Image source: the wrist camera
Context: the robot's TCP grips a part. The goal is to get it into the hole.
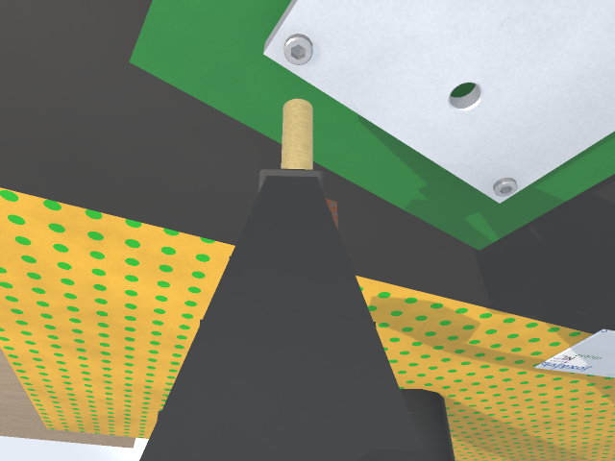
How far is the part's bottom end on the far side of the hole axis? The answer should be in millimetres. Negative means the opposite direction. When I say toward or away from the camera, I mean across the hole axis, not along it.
-14
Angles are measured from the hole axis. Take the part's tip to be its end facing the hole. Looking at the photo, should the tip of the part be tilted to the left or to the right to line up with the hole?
To the left.
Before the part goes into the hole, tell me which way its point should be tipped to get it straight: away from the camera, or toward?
Away
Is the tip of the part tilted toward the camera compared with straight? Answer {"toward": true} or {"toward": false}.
{"toward": true}
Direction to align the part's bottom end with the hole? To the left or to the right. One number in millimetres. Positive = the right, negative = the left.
36
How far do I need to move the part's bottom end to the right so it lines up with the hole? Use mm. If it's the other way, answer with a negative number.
36
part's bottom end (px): x=297, y=105
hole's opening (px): x=465, y=97
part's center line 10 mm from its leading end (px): x=297, y=145
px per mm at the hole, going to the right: 4.6
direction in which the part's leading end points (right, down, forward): [0.01, -0.92, 0.39]
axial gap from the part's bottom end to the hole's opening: 9 mm
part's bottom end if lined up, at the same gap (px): x=474, y=120
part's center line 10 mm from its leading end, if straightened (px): x=296, y=135
